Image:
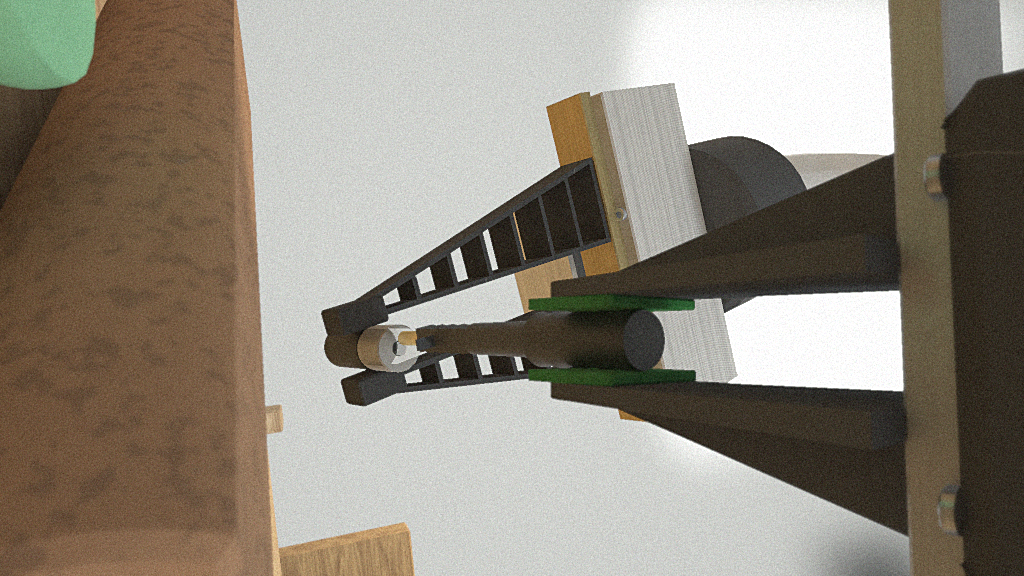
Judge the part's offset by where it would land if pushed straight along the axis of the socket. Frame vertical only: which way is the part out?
Toward the top

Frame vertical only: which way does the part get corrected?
Toward the bottom

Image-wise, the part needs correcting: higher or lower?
Lower
